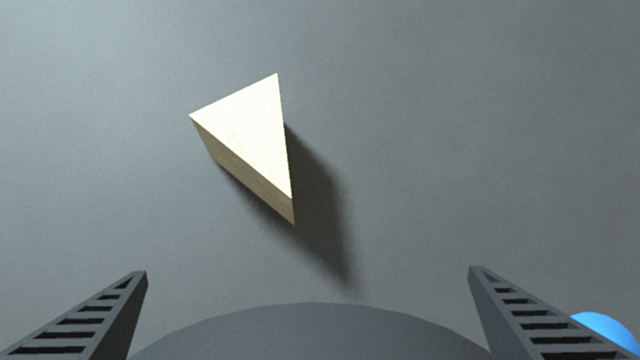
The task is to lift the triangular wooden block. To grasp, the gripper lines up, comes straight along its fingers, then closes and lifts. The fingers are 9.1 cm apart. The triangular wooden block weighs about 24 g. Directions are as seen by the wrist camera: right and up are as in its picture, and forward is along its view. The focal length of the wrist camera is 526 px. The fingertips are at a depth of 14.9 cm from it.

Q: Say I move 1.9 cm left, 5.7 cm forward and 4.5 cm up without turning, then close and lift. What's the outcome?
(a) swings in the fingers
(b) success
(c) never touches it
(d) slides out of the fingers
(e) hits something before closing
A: b
